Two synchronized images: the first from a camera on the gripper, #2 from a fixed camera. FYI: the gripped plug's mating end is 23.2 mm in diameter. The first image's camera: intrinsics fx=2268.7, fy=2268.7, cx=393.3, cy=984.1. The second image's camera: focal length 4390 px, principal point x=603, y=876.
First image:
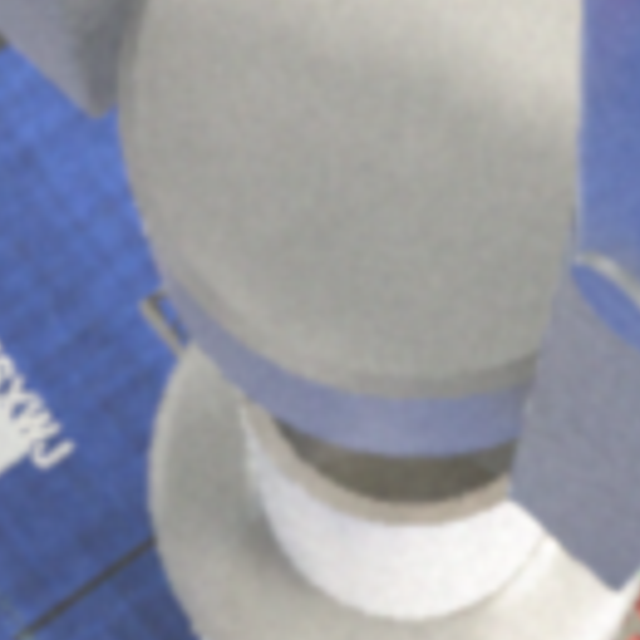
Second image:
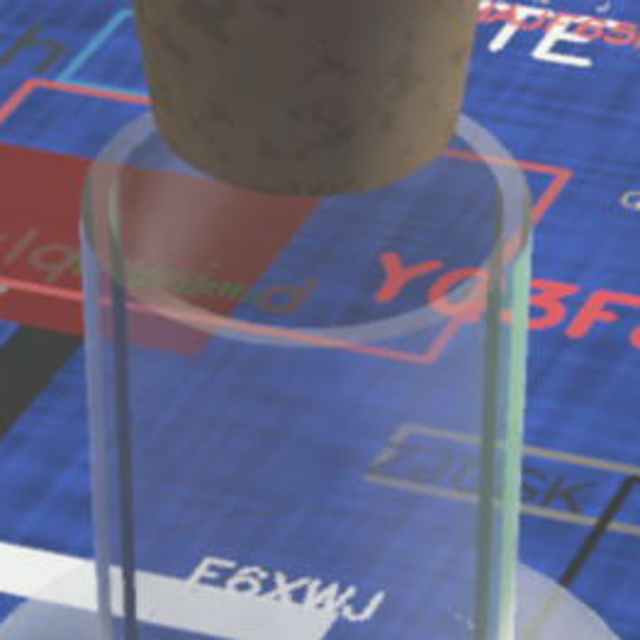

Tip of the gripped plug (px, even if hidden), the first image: x=413, y=316
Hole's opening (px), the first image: x=412, y=346
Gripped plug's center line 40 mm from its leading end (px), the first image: x=419, y=96
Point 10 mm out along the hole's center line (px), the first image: x=414, y=305
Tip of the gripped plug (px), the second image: x=305, y=104
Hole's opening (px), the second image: x=307, y=205
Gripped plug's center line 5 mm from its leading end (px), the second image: x=305, y=33
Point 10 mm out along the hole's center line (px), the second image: x=307, y=67
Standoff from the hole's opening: 7.3 mm
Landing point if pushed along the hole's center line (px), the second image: x=305, y=205
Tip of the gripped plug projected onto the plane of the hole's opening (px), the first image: x=412, y=345
